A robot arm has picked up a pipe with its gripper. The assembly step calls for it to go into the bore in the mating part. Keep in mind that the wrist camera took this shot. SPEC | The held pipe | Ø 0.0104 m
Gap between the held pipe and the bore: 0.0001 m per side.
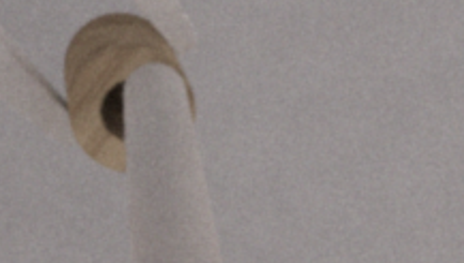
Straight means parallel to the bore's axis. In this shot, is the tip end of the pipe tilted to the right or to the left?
It's tilted to the right.
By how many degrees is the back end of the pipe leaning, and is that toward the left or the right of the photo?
4°, toward the left.
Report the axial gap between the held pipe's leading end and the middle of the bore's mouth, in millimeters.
1.6
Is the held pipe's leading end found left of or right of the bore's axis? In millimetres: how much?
4.4 mm right
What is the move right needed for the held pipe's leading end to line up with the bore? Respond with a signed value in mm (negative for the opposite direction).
-4.4
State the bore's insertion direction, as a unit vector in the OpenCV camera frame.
[-0.16, -0.46, 0.87]
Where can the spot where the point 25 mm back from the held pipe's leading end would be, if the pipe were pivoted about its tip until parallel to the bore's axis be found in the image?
(171, 139)
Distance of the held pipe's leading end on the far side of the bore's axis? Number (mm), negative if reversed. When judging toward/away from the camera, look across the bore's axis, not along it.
-2.1
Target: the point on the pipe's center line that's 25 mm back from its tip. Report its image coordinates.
(160, 141)
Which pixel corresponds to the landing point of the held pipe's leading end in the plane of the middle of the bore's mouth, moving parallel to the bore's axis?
(153, 91)
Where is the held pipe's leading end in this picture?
(154, 94)
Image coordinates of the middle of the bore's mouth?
(132, 112)
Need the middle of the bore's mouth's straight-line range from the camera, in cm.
20.2 cm
